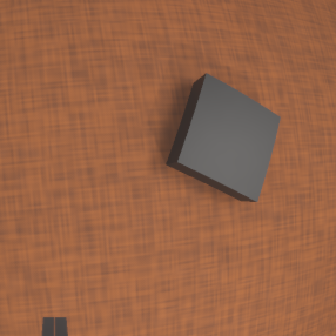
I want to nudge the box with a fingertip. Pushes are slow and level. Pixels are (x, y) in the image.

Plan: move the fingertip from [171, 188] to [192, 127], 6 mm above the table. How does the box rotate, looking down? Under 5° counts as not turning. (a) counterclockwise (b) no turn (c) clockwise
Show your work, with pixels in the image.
In the image, it goes mostly up.
The center of mass is at [226, 139]. Projected to the push's height, it's at [221, 141].
The push's line passes left of the center of mass.
Pushing up, left of the center of mass, turns it clockwise.
Answer: c
